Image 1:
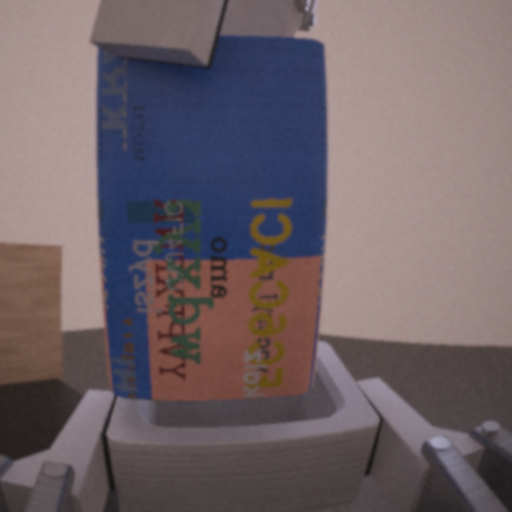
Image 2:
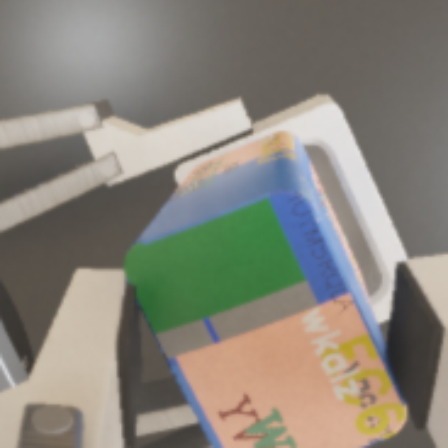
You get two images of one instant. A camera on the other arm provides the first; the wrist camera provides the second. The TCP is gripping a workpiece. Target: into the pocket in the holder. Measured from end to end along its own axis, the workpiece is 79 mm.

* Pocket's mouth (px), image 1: (239,385)
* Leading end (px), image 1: (210,368)
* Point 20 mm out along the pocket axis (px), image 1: (241,323)
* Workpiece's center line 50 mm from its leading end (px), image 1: (211,177)
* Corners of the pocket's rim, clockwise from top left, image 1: (154,358), (310,352), (343,410), (142,421)
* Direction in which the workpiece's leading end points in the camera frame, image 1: [0.01, 1.00, 0.06]
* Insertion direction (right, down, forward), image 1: [0.01, 1.00, 0.06]
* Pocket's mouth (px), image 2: (300,240)
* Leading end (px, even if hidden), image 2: (274,228)
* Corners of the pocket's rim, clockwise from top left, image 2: (209,184), (320,137), (389,291), (280,335)
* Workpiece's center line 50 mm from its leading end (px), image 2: (271,290)
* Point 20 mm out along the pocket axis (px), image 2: (302,261)
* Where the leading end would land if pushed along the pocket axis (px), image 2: (275,220)
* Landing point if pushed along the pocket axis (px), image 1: (210,394)
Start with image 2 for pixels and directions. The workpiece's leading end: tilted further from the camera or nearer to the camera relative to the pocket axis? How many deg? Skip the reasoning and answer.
0°
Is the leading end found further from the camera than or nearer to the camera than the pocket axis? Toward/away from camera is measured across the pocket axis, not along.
Nearer
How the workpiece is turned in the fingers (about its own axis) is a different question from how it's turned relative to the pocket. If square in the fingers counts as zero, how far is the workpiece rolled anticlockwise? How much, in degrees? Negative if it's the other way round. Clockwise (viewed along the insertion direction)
23
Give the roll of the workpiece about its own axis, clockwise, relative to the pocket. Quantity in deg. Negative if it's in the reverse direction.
0
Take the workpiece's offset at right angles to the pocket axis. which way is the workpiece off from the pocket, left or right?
left
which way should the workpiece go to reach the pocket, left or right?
right
